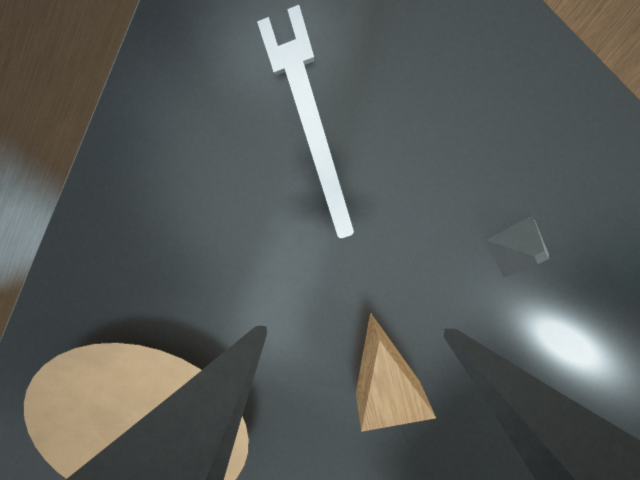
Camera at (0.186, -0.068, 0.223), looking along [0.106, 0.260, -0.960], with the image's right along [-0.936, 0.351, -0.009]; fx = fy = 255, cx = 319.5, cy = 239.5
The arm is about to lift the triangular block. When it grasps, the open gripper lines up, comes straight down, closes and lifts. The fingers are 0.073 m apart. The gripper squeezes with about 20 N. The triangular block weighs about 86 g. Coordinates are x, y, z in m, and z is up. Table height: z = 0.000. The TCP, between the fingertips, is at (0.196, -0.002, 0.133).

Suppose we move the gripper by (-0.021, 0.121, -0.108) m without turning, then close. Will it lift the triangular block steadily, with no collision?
Yes

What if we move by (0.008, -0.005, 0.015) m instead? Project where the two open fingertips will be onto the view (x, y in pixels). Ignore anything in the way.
(233, 350) and (439, 353)

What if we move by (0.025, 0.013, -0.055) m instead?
(256, 304) and (370, 306)

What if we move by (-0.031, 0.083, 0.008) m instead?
(399, 468) and (561, 471)

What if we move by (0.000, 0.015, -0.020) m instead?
(287, 328) and (432, 330)
